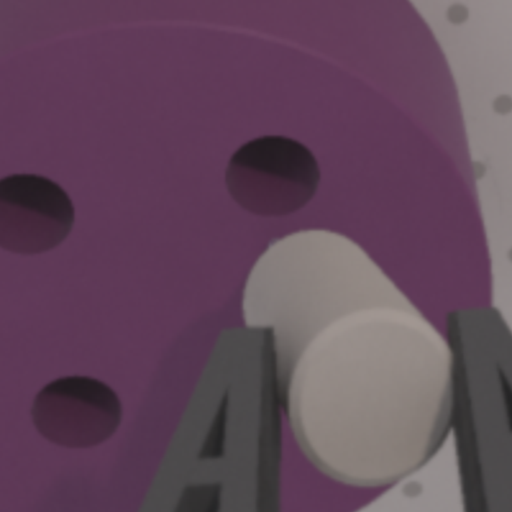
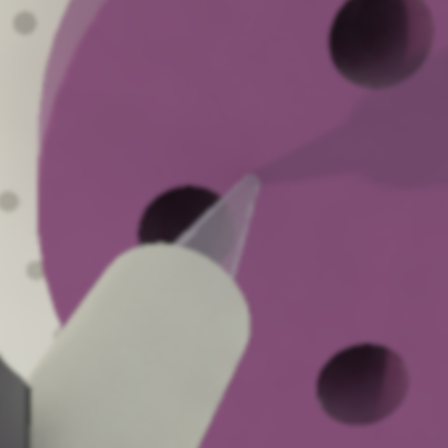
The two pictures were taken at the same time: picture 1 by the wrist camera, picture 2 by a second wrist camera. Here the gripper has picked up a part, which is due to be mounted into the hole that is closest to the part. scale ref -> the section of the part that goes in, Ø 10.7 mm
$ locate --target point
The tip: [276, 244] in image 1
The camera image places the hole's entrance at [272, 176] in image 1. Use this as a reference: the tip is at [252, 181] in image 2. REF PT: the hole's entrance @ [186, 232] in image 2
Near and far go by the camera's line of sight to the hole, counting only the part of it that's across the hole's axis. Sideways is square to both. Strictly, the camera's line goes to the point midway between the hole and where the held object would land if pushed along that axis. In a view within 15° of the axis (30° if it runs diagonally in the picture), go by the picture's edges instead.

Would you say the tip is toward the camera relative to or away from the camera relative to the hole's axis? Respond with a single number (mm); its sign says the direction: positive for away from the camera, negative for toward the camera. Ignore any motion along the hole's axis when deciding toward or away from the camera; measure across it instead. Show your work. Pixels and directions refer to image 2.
Image 2: tip at [252, 181], hole at [186, 232]
Image 1: tip at [276, 244], hole at [272, 176]
Let g be the gap along the axis, d the offset away from image 2's camera, and s the offset to the right in image 2
s ≈ 10.9 mm
In image 2 it looks -3.7 mm out along the axis: 0.36 g + 0.93 d - 0.09 s = -3.7
In image 1 it looks 9.9 mm out along the axis: 0.53 g - 0.17 d + 0.83 s = 9.9
Solving: g = 0.6 mm, d = -3.2 mm
Answer: -3.2
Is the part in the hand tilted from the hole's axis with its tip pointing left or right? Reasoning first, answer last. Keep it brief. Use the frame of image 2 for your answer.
Tip at [252, 181]
50 mm back along its center line: [128, 387]
If it were straight, that would be at [345, 342]
The difference has a component of 218.1 px left
At about 10.46 px/mm, that's 218.1 / 10.46 = 20.9 mm
Its back end leans asin(20.9 / 50) = 25° that way, so its tip points right
Answer: Right
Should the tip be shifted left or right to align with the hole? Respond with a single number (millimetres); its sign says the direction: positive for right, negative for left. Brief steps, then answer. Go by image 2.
Tip at [252, 181], hole at [186, 232]
Gap along the axis ≈ 0.6 mm
Pushed straight in, it lands at [251, 179]
Its miss has a component of 80.4 px right
Scale that way ≈ 7.38 px/mm
Offset = 80.4 / 7.38 = 10.9 mm
Answer: -10.9
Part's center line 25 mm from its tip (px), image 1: [300, 281]
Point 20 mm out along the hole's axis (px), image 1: [270, 258]
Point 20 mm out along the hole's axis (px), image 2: [206, 288]
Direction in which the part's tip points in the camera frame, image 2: [0.39, -0.47, 0.79]
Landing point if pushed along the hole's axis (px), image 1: [276, 242]
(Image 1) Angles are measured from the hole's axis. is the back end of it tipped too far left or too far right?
right
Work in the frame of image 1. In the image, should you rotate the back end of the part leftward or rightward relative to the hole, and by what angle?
Leftward, 7°
